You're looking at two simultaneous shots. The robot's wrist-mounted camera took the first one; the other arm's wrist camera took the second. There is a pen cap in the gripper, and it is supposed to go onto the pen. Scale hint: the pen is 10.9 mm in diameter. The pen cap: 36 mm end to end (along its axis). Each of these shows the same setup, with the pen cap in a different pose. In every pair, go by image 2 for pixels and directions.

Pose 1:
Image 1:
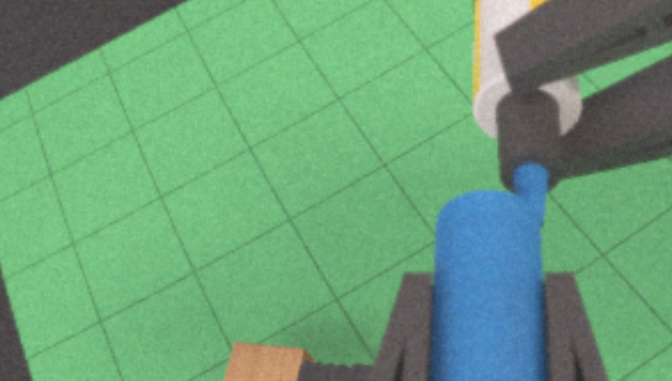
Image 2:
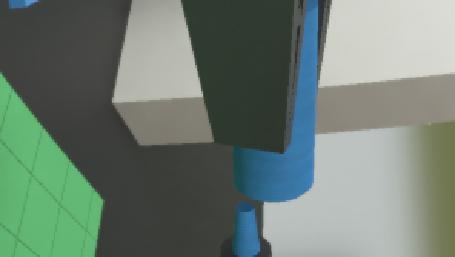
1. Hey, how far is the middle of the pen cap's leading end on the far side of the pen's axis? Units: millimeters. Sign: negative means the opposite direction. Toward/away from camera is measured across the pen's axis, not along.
5

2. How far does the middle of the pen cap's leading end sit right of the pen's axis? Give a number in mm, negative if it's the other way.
5

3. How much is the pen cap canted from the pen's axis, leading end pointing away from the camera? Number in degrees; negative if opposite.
0

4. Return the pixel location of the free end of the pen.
(245, 207)

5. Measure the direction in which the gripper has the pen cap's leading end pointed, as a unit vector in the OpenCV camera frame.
[0.01, 0.96, 0.28]

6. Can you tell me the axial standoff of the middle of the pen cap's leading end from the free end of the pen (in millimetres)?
3 mm

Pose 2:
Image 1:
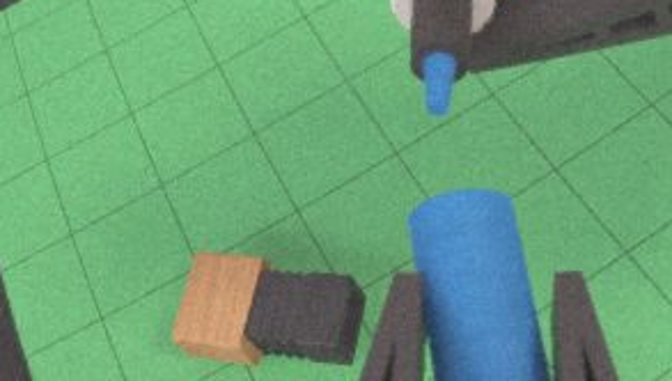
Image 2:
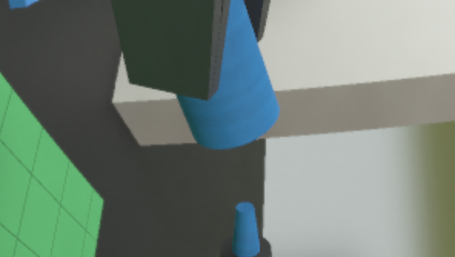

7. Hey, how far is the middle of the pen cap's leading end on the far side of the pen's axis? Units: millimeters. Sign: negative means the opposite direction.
-4

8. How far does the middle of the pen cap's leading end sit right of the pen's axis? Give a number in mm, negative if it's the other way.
-1

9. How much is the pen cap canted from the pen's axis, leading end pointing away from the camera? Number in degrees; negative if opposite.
5

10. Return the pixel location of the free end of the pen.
(245, 207)

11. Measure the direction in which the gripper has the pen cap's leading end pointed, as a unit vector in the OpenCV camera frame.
[0.29, 0.89, 0.36]

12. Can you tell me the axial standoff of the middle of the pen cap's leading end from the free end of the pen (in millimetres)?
20 mm

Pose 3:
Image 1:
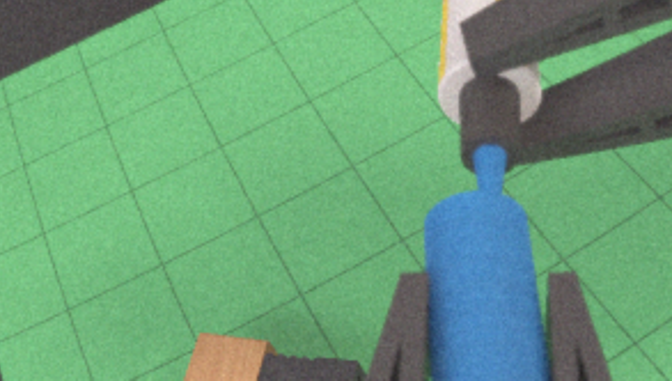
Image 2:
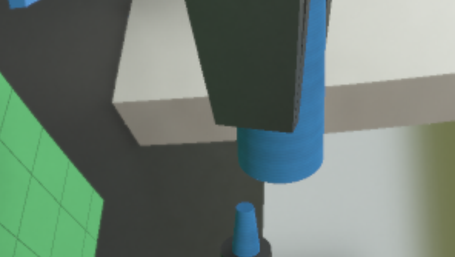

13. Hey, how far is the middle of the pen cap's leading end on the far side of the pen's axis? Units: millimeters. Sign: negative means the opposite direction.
0

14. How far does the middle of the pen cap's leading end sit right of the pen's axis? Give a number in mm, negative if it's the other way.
7

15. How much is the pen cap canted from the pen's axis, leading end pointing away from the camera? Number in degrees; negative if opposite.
4

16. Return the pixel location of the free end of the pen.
(245, 207)

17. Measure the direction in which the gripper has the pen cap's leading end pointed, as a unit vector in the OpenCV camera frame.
[0.03, 0.93, 0.35]

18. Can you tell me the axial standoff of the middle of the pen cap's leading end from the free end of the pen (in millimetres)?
10 mm

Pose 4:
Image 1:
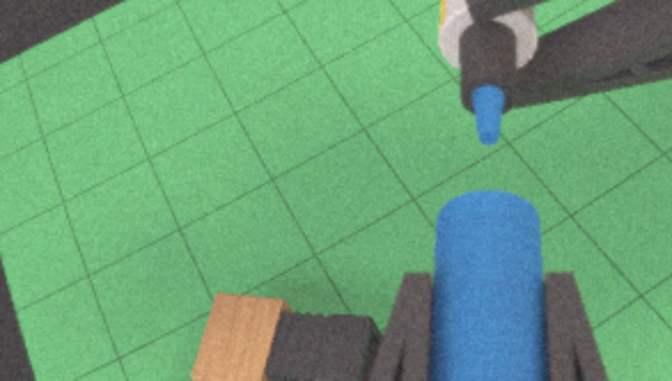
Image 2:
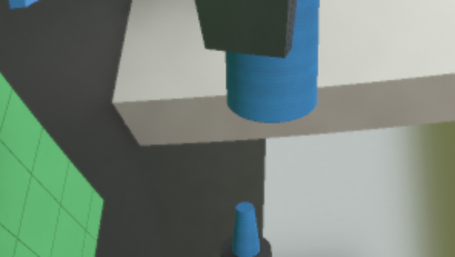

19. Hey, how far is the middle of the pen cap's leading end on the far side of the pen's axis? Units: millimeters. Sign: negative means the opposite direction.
-1

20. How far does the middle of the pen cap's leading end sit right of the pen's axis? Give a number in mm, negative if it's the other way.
5

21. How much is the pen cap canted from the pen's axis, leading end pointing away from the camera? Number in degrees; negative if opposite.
0

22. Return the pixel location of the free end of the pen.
(245, 207)

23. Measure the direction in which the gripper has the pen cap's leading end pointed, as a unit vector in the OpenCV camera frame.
[0.01, 0.96, 0.28]

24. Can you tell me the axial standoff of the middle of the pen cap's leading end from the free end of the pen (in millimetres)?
23 mm

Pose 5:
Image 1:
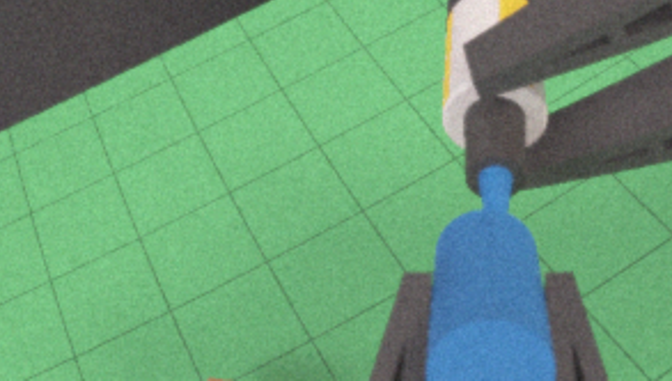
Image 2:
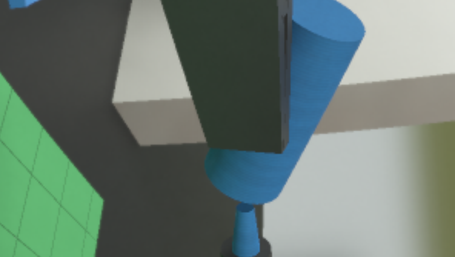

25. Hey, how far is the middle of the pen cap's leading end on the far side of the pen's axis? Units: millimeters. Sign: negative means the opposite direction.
2

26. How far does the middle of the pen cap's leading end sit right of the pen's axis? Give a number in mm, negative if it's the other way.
0

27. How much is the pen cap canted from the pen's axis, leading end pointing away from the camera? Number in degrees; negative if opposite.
9

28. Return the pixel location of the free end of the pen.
(245, 207)

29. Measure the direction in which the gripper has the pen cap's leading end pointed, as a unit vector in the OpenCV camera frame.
[-0.35, 0.85, 0.39]

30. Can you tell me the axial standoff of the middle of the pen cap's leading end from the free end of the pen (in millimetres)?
6 mm
